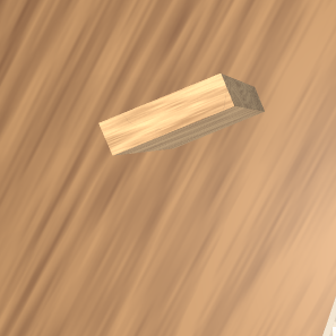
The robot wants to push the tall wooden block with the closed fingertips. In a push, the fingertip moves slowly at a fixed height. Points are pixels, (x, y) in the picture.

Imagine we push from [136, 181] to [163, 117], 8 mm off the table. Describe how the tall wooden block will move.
It slides, and turns clockwise by about 10° (seen from above).
